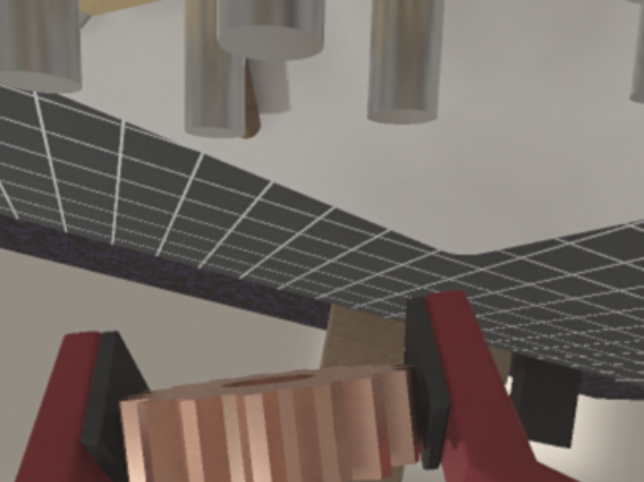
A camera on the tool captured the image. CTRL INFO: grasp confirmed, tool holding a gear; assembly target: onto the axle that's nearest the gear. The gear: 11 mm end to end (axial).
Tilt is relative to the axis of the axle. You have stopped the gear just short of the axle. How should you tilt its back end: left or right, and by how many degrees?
Left, 7°

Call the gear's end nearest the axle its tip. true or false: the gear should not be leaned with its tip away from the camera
true

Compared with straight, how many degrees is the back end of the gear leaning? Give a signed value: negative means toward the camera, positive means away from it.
-9°

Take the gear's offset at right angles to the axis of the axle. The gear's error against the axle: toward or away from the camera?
Away

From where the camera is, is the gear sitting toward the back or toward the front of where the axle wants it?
back
